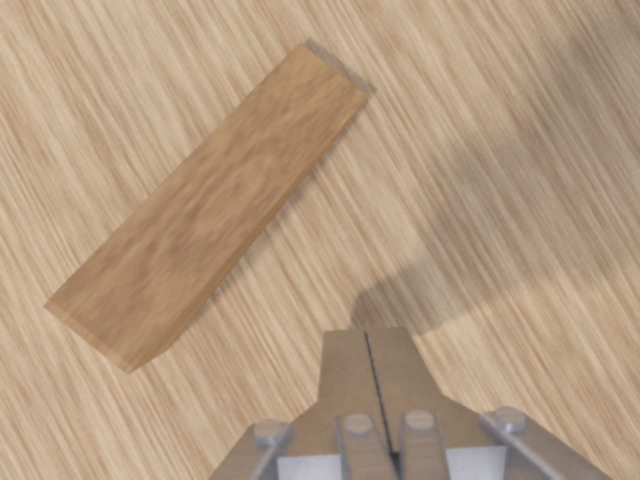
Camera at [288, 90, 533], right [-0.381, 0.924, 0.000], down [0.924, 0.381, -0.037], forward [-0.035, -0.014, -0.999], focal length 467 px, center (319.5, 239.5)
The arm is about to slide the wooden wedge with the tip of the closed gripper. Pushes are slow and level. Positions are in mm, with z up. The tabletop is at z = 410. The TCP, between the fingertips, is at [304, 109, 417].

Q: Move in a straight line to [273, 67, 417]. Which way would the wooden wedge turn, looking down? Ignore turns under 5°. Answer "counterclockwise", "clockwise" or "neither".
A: counterclockwise

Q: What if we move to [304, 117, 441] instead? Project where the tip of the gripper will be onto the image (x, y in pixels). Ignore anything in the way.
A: [418, 385]

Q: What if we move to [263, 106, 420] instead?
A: [419, 187]
